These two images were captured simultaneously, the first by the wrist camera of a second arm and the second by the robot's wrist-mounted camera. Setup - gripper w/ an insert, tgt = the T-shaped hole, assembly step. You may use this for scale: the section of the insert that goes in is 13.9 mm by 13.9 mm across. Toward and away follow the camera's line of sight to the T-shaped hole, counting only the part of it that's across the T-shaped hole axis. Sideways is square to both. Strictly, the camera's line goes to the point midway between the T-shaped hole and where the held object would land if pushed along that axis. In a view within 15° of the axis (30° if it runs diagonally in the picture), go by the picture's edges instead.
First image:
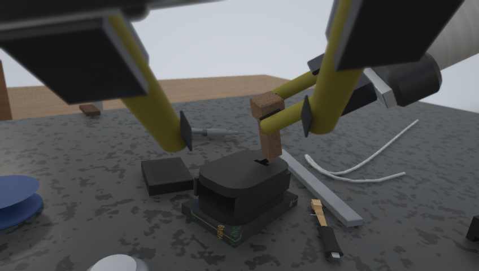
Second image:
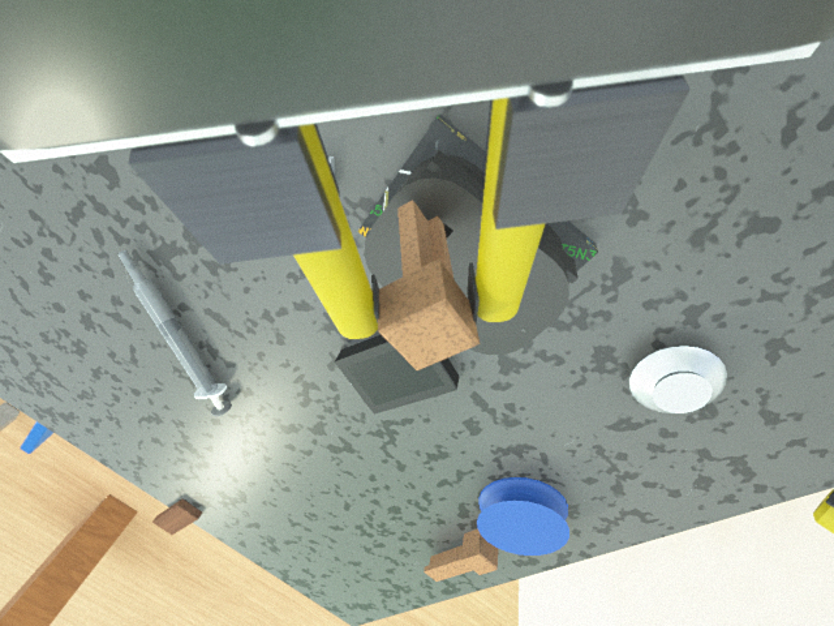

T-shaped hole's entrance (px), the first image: (265, 161)
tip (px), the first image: (273, 155)
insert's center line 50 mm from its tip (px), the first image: (267, 104)
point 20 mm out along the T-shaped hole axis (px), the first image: (267, 139)
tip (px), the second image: (415, 219)
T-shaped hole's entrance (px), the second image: (425, 232)
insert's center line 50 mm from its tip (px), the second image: (428, 324)
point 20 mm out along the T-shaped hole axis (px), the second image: (414, 257)
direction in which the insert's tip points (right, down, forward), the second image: [-0.07, -0.71, 0.70]
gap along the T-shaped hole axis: 4.6 mm
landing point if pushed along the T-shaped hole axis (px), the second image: (418, 214)
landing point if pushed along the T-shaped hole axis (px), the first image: (272, 160)
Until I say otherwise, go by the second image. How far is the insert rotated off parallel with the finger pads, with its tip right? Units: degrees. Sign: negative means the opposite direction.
0
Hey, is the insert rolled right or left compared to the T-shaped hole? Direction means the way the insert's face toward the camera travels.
right
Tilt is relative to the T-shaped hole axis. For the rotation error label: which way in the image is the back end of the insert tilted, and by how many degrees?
Right, 19°
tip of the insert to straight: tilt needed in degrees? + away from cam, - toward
+4°
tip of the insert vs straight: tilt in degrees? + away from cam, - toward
-4°
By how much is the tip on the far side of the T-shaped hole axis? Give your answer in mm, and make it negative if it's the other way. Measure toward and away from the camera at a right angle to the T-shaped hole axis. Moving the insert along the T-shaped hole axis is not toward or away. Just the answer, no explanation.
-5.0
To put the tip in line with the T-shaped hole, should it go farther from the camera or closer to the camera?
farther
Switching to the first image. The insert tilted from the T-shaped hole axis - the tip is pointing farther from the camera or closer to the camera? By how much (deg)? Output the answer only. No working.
farther, 16°
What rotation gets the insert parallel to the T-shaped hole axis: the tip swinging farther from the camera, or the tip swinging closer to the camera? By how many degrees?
closer, 16°
